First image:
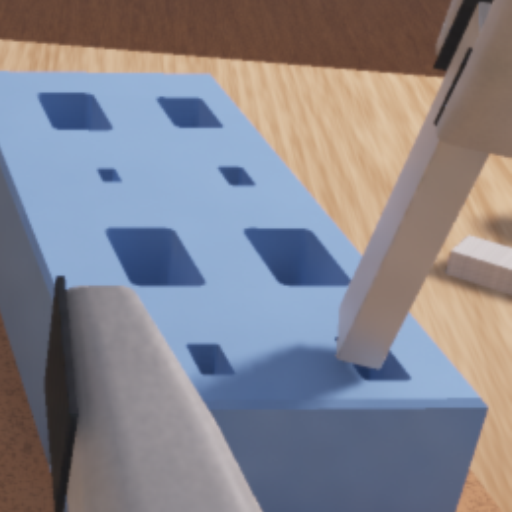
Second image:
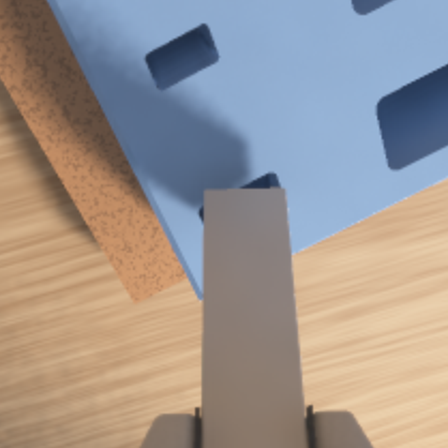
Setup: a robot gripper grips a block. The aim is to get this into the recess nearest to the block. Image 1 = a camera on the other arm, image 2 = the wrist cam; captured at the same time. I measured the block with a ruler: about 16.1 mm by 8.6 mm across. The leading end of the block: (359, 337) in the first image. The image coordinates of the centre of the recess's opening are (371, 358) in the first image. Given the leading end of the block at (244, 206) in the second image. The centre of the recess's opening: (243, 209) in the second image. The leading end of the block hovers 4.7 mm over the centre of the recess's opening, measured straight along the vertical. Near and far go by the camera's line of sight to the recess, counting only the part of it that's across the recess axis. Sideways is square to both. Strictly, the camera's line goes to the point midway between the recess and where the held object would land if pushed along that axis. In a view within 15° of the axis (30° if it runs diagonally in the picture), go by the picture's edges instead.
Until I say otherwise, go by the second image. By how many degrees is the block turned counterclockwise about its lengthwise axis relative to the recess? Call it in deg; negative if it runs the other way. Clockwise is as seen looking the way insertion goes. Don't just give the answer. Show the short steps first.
Across its tip, its midline runs from (204, 207) to (285, 205)
Matched to the recess, that would run from (206, 218) to (283, 194)
So it's rolled about 19° clockwise
Answer: -19
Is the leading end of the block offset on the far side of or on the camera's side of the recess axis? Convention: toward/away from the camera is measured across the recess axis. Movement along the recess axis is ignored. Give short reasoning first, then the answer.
The second image: tip at (244, 206), recess at (243, 209)
The first image: tip at (359, 337), recess at (371, 358)
Let g be the gap along the axis, d the offset away from the second image's camera, and s the offset to the right in the second image
s ≈ 0.5 mm
In the second image it looks -0.4 mm out along the axis: 0.56 g + 0.83 d = -0.4
In the first image it looks 3.4 mm out along the axis: 0.89 g + 0.26 d + 0.38 s = 3.4
Solving: g = 4.7 mm, d = -3.6 mm
Answer: Camera's side
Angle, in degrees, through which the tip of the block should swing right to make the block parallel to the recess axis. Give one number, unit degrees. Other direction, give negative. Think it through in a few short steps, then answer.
Tip at (244, 206)
50 mm back along its center line: (252, 400)
If it were straight, that would be at (336, 365)
The difference has a component of 90.6 px left
At about 6.33 px/mm, that's 90.6 / 6.33 = 14.3 mm
Its back end leans asin(14.3 / 50) = 17° that way, so its tip points right
Answer: -17
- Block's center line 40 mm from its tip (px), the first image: (435, 180)
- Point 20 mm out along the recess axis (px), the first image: (395, 268)
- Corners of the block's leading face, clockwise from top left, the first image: (339, 304), (381, 315), (380, 370), (335, 359)
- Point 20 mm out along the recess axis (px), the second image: (273, 262)
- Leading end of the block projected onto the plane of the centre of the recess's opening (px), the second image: (237, 194)
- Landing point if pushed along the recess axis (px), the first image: (353, 357)
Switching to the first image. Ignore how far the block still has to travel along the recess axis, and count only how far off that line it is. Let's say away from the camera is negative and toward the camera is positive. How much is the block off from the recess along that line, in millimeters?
+1.6 mm
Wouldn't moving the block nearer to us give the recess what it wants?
No
